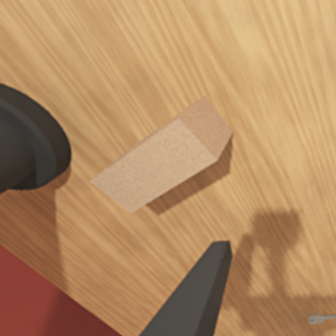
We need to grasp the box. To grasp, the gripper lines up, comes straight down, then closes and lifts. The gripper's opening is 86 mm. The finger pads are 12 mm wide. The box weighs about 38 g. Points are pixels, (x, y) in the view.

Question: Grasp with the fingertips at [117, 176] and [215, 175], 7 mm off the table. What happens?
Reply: It slips out as the fingers close.
